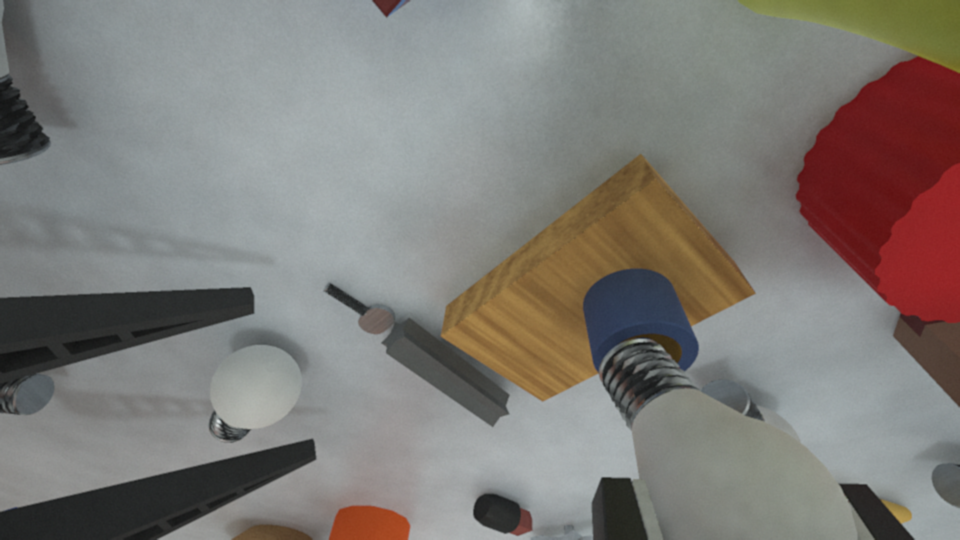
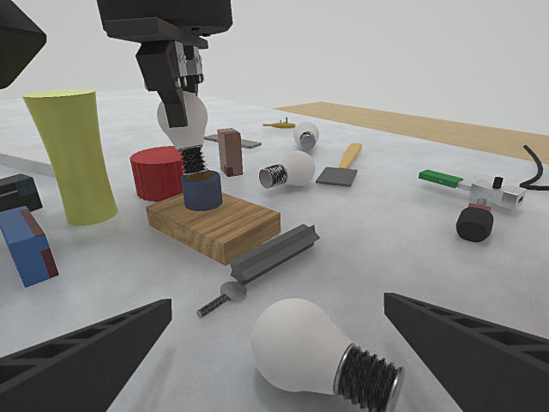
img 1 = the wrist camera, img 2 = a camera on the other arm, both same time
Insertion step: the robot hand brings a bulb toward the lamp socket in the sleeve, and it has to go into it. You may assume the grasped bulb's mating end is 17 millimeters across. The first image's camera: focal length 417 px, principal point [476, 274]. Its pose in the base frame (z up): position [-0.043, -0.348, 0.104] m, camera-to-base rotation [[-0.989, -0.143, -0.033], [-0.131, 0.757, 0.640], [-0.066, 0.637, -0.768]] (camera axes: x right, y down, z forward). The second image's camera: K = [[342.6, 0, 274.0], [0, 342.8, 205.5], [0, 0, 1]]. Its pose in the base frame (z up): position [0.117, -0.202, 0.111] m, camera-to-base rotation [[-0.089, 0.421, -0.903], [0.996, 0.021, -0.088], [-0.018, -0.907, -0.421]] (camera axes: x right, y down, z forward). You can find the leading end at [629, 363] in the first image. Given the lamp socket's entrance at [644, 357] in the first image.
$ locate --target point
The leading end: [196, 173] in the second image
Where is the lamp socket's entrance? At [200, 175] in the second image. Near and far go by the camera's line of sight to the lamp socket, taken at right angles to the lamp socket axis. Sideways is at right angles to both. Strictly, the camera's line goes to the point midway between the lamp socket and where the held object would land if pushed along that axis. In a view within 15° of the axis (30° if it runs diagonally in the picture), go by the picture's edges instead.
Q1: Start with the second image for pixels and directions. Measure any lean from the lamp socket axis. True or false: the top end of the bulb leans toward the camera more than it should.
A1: False
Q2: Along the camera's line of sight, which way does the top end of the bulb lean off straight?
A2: Away from the camera
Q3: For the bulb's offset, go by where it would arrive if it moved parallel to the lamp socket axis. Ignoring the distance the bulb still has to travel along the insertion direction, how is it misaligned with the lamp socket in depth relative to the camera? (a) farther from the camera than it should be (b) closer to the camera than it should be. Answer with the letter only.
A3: b
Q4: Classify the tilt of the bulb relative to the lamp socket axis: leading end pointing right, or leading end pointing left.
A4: right
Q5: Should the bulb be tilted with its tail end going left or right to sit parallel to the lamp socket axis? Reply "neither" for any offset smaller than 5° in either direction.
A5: right
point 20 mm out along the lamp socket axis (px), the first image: [667, 431]
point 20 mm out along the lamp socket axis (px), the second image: [197, 146]
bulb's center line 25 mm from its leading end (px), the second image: [187, 134]
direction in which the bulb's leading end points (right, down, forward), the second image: [0.19, 0.96, 0.19]
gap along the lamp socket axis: 3.6 mm
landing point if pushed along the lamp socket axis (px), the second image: [196, 178]
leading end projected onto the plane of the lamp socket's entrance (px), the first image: [626, 351]
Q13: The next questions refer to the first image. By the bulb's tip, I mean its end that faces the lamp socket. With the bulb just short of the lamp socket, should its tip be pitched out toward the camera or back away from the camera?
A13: Out toward the camera
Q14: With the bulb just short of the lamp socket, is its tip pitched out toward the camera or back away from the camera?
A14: Back away from the camera
